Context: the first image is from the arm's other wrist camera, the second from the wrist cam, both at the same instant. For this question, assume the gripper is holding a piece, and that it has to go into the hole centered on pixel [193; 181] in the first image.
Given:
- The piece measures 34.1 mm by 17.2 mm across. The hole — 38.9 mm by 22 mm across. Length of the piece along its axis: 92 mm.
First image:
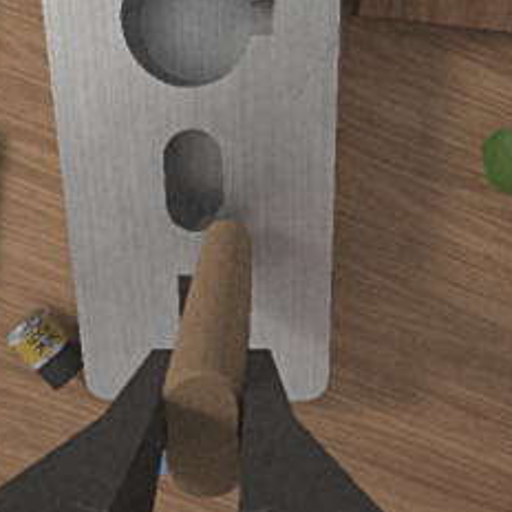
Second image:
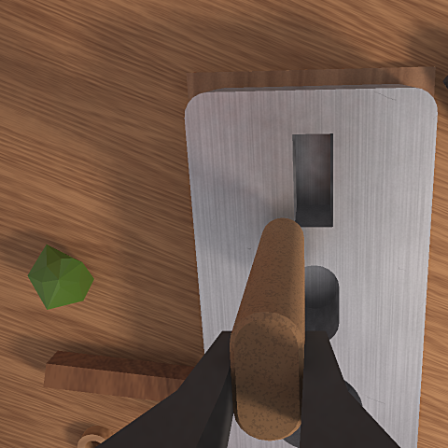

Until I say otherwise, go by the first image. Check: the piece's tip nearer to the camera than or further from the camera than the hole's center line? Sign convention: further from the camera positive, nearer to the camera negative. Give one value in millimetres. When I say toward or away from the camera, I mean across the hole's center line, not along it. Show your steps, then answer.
The first image: tip at (228, 262), hole at (193, 181)
The second image: tip at (283, 257), hole at (314, 305)
Let g be the gap along the axis, d the offset away from the first image's camera, and s the offset to the right in the first image
s ≈ 19.4 mm
In the first image it looks 21.3 mm out along the axis: 0.25 g + 0.95 d - 0.18 s = 21.3
In the second image it looks -19.5 mm out along the axis: 0.45 g - 0.86 d - 0.24 s = -19.5
Solving: g = 11.2 mm, d = 23.1 mm
Answer: 23.1
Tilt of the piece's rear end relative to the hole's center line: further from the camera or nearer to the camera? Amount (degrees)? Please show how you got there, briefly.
If it were straight, the piece would be seen about 21° from end-on
It's seen about 24° from end-on
Its rear end leans 24 - 21 = 3° further from the camera, so its tip points nearer to the camera
Answer: Further, 3 degrees
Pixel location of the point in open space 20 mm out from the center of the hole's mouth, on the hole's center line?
(187, 195)
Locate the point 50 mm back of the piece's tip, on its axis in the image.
(217, 335)
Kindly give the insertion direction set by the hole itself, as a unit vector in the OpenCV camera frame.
[0.04, -0.30, 0.95]
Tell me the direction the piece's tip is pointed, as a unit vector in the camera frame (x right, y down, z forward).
[0.06, -0.35, 0.94]
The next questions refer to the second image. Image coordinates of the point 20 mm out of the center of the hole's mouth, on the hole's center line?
(314, 328)
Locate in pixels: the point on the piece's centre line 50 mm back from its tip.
(276, 307)
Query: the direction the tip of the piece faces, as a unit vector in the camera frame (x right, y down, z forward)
[0.03, -0.24, 0.97]
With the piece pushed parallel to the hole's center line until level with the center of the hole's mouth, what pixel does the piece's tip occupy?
(284, 248)
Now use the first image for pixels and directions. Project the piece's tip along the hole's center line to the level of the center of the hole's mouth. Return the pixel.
(229, 251)
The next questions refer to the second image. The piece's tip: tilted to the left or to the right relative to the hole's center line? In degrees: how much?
Left, 1 degree
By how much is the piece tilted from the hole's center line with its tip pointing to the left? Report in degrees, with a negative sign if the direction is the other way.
1
